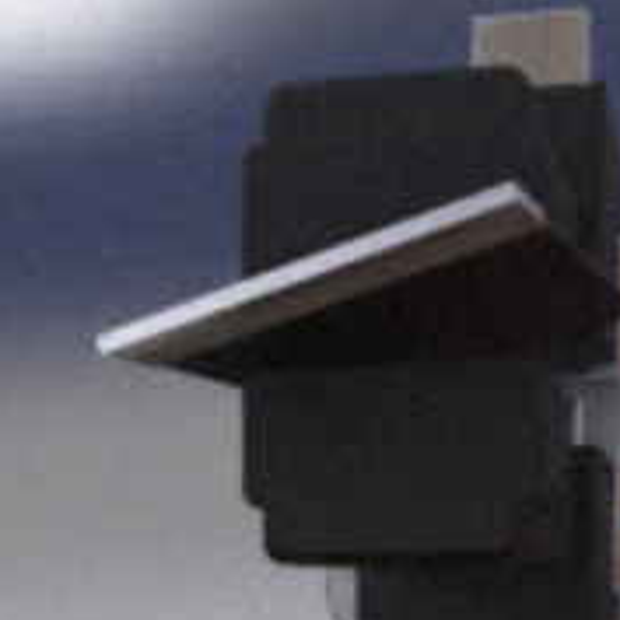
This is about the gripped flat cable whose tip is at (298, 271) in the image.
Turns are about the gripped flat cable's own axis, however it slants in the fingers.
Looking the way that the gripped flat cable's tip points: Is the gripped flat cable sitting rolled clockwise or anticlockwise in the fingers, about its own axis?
clockwise
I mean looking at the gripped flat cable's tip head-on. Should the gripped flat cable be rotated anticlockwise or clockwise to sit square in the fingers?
clockwise
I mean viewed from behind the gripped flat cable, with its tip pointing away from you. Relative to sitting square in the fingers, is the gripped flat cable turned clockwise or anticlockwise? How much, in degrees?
clockwise, 15.8°
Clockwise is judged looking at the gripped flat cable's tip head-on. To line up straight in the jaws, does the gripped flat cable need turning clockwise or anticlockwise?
clockwise
